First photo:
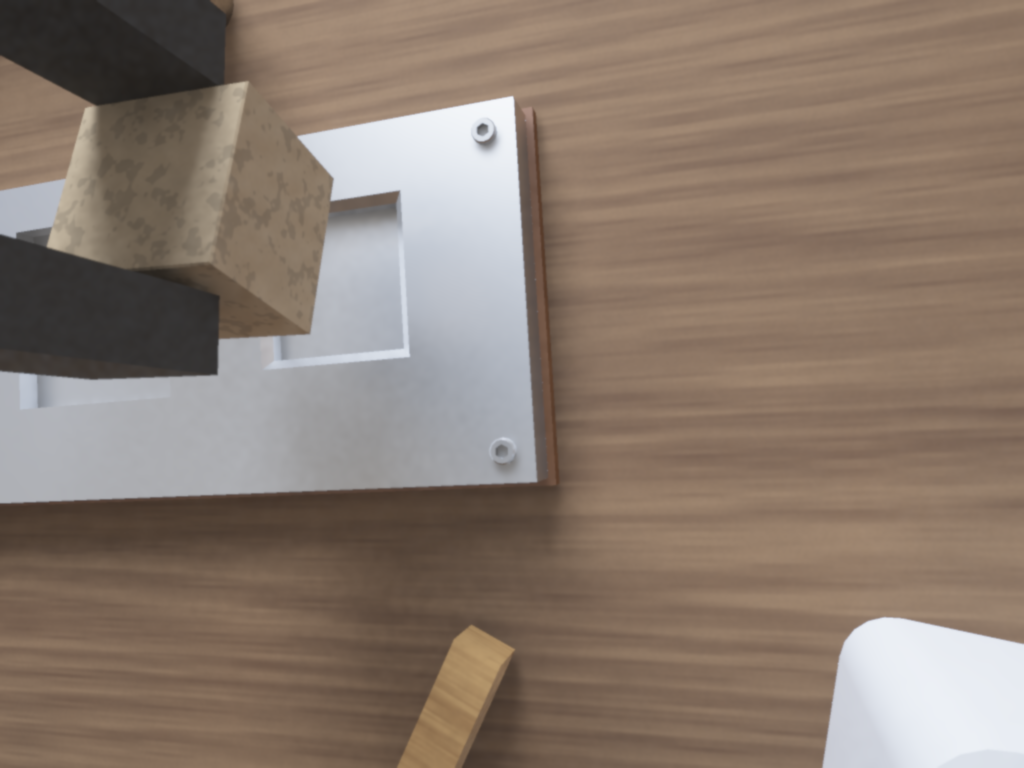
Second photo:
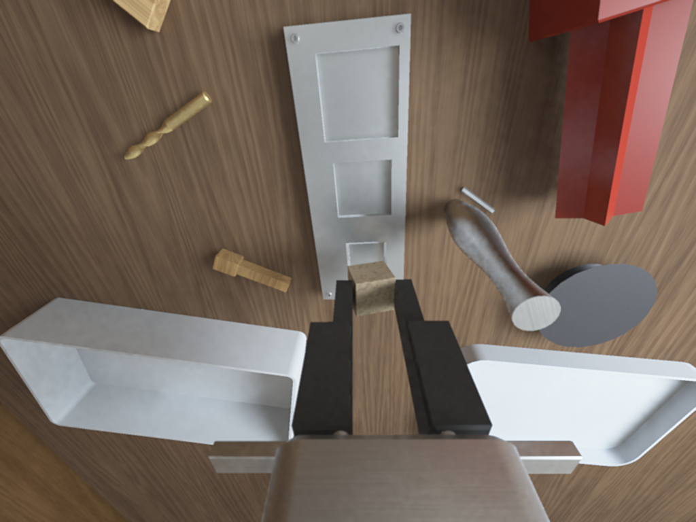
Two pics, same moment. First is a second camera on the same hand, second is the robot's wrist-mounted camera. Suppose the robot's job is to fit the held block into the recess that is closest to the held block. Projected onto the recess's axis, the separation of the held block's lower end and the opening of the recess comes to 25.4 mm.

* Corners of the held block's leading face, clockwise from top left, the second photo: [347, 265], [383, 260], [382, 290], [348, 296]
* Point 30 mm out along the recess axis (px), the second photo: [367, 281]
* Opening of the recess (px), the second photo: [366, 259]
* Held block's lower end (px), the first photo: [248, 261]

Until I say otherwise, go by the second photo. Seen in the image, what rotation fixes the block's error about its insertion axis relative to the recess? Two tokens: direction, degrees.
anticlockwise 3
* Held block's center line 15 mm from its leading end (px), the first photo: [182, 210]

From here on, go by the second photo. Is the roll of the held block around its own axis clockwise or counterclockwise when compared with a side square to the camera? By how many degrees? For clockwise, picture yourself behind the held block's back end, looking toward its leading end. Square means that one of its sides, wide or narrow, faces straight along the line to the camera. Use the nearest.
23 degrees clockwise

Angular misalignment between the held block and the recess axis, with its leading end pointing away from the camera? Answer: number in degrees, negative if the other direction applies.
0
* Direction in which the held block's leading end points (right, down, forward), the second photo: [-0.23, -0.48, 0.85]
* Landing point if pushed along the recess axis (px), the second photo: [365, 260]
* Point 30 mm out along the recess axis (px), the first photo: [226, 247]
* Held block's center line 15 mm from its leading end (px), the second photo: [372, 290]

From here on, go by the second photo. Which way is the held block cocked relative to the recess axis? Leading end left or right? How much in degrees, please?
16 degrees left

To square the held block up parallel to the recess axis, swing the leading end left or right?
Right
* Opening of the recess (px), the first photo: [329, 282]
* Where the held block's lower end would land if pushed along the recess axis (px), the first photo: [332, 287]

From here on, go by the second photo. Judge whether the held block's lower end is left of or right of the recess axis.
Left

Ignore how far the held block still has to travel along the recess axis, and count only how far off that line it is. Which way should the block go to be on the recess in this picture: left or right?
right
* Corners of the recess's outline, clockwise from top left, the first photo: [263, 220], [392, 200], [400, 348], [268, 360]

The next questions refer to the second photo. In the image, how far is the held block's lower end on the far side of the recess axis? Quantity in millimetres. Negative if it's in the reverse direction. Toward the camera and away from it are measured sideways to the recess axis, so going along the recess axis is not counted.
0.5
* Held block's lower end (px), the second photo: [365, 278]

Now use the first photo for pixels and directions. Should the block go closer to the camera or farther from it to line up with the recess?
Farther

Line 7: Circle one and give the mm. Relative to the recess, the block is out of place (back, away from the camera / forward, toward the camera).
Forward, toward the camera, 0.9 mm
